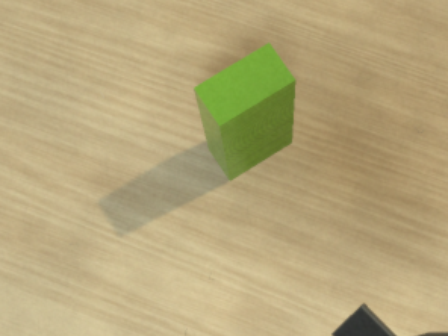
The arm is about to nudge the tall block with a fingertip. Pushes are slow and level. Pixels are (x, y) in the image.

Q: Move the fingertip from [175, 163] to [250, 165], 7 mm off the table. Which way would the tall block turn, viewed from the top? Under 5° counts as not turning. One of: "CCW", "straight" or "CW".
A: CCW
